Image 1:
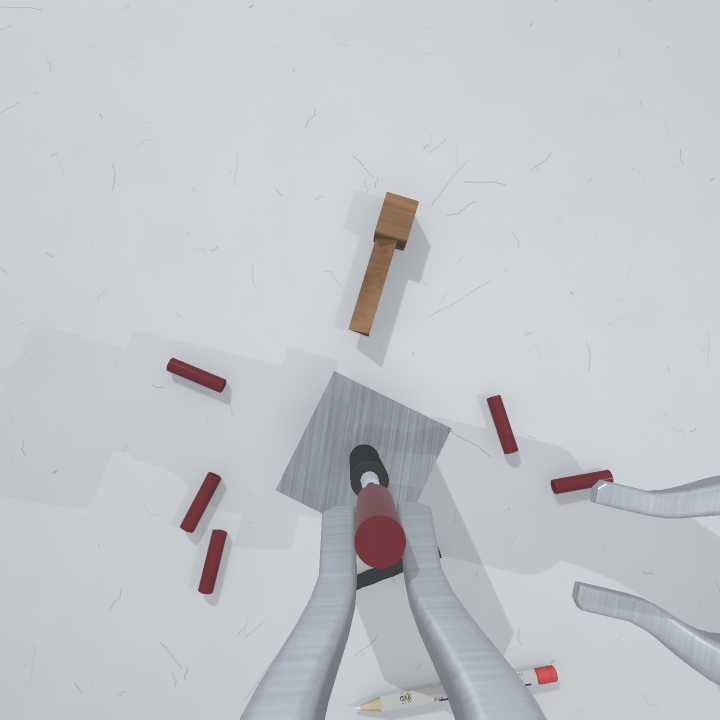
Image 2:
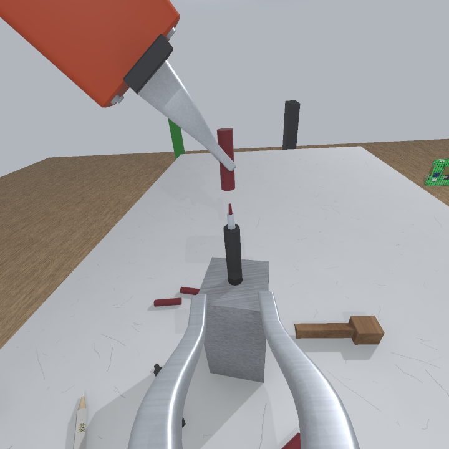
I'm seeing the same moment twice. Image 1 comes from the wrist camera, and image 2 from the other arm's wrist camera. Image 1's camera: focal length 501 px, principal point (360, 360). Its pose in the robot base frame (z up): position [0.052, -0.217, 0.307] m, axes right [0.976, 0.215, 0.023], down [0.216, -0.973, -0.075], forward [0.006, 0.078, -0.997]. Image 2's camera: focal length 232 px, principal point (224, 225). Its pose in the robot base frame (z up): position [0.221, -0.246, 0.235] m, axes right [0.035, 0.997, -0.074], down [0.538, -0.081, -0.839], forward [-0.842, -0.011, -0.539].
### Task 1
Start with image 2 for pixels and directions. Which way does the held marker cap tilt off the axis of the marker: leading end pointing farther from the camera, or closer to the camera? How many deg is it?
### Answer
2° closer

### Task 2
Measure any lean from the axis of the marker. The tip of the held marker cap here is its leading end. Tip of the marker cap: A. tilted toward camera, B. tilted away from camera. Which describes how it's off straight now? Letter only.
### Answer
A

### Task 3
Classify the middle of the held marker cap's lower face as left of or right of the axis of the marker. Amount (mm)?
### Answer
0 mm
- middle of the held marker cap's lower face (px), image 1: (374, 502)
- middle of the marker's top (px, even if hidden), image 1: (372, 492)
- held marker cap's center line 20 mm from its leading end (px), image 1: (377, 518)
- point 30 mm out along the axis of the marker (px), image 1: (378, 515)
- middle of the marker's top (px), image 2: (229, 204)
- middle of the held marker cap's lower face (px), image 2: (228, 188)
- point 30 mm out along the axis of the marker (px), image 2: (227, 165)
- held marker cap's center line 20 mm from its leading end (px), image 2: (226, 160)
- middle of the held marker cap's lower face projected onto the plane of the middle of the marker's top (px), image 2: (229, 204)
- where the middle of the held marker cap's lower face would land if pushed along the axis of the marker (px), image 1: (372, 493)
